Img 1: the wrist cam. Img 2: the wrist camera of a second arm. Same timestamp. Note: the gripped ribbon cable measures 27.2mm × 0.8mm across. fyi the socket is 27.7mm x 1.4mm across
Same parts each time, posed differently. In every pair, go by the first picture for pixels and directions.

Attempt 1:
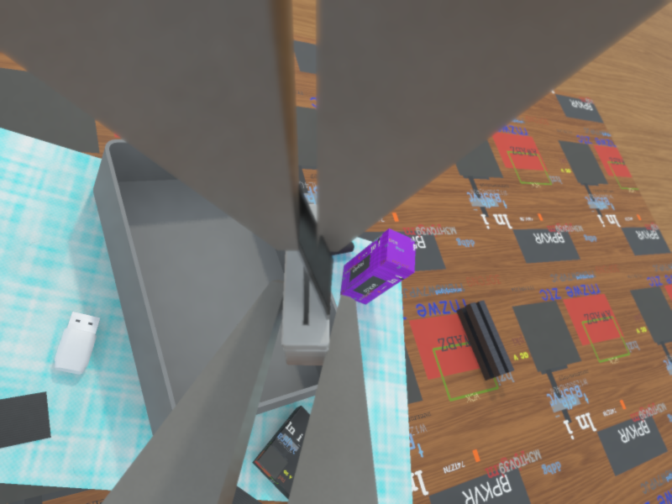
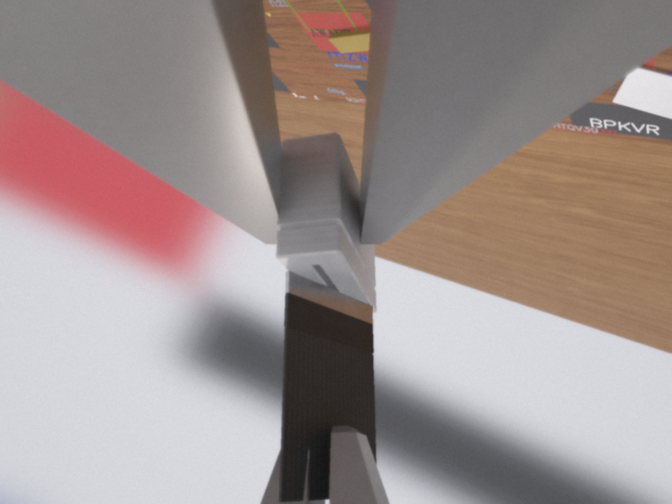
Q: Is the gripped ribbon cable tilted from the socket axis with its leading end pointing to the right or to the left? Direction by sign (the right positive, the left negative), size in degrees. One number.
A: 0.0
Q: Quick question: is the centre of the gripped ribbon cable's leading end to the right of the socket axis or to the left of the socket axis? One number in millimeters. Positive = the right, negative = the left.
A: 0.0
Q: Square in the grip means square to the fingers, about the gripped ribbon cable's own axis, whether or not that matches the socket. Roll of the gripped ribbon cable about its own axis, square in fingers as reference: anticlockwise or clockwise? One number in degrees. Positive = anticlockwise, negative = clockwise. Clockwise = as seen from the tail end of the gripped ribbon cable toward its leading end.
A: 23.1
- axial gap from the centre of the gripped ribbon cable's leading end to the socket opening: 0.1 mm

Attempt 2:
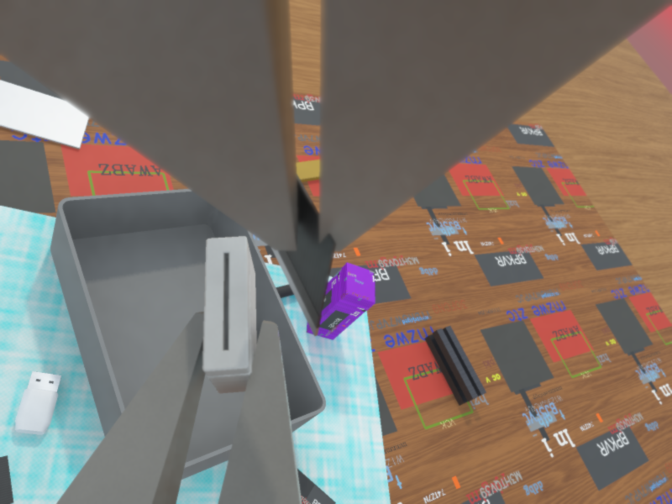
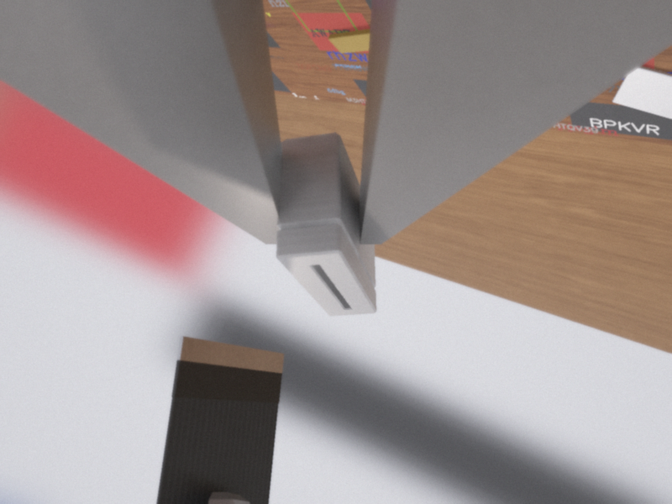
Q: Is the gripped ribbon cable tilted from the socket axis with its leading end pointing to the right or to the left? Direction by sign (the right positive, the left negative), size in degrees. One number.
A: -6.9
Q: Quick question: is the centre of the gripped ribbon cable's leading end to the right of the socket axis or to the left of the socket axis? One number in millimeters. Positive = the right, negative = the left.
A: 16.9
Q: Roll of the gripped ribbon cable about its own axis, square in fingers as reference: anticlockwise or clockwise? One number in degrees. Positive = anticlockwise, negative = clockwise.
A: 25.6
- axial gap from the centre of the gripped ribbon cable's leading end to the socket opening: 10.8 mm

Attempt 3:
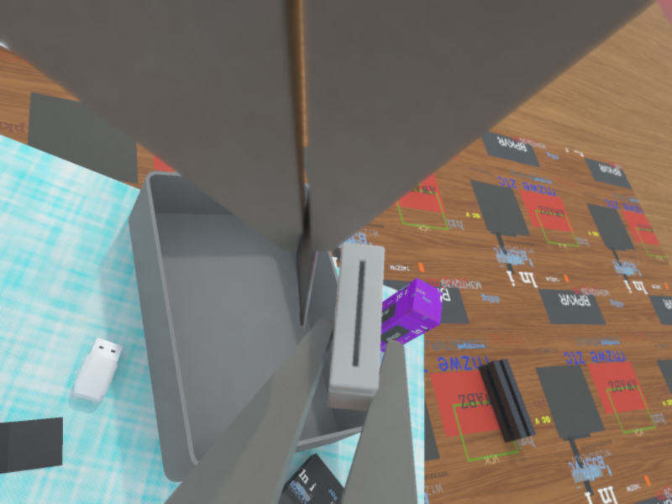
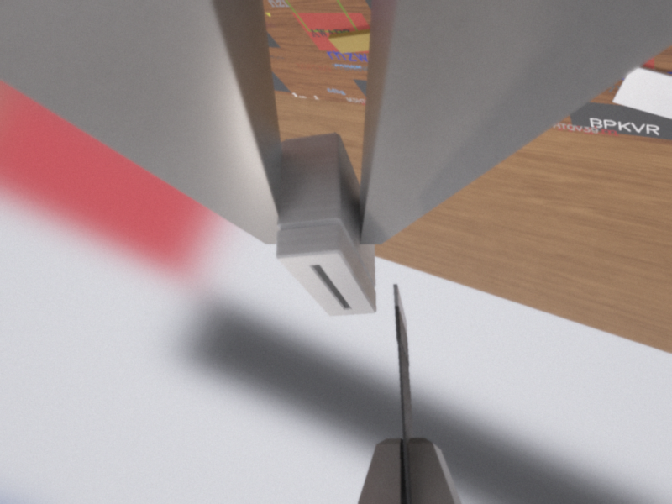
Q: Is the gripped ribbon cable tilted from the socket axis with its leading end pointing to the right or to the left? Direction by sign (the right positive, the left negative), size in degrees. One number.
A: 0.7
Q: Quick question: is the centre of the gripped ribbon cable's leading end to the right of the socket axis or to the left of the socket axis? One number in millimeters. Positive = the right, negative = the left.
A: -12.3
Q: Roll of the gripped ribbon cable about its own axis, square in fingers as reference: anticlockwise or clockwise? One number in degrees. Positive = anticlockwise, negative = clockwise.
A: -7.5
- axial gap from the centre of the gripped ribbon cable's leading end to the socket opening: 2.1 mm

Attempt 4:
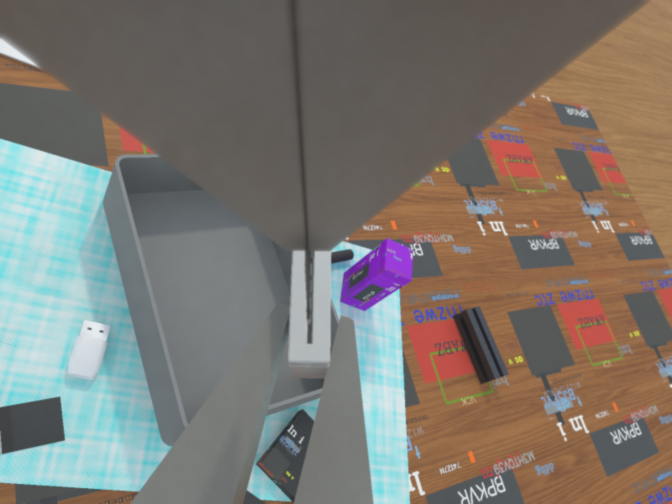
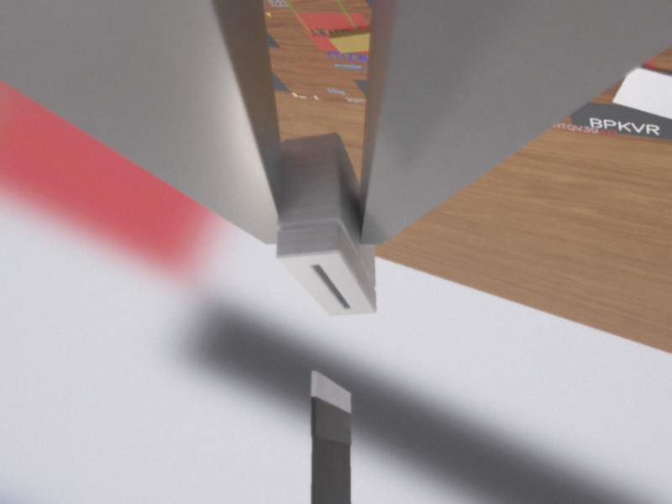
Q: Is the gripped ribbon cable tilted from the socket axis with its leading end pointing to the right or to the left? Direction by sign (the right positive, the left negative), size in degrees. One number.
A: 0.0
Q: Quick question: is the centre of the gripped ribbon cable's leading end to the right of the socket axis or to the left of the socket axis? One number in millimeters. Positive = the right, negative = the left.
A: 0.0
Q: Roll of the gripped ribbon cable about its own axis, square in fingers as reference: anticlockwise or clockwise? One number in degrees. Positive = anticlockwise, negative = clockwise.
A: 0.0
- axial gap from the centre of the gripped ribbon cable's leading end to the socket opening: 18.0 mm

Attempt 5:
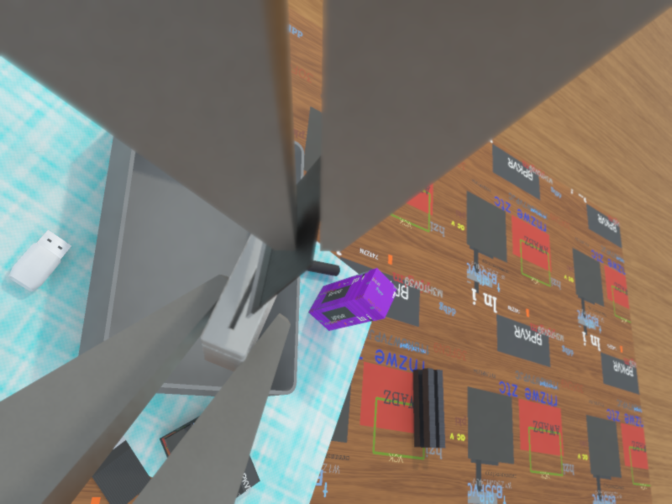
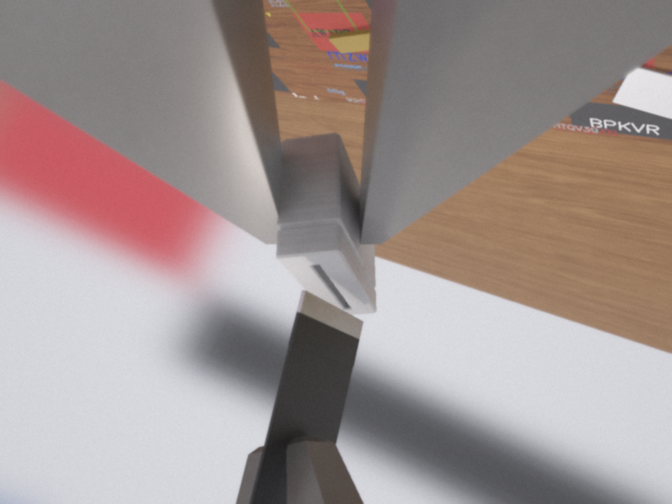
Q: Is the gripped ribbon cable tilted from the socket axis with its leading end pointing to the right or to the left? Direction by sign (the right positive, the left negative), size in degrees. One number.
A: -15.6
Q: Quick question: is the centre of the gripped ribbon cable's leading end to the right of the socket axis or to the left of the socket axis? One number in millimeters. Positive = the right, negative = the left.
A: 0.6
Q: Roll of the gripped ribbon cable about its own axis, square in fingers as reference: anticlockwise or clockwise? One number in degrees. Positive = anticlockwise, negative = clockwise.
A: -8.5
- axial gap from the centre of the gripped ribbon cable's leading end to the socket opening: 2.8 mm
